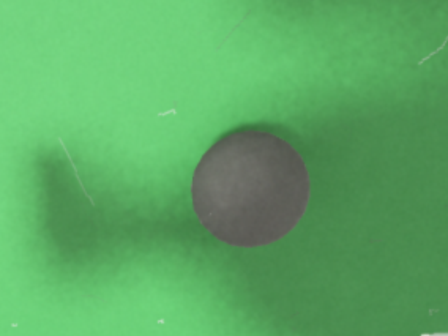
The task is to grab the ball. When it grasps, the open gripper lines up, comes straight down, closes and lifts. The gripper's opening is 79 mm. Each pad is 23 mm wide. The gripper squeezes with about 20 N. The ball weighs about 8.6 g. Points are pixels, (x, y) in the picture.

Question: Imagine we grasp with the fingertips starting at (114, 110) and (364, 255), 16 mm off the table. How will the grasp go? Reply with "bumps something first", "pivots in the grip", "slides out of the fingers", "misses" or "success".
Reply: success
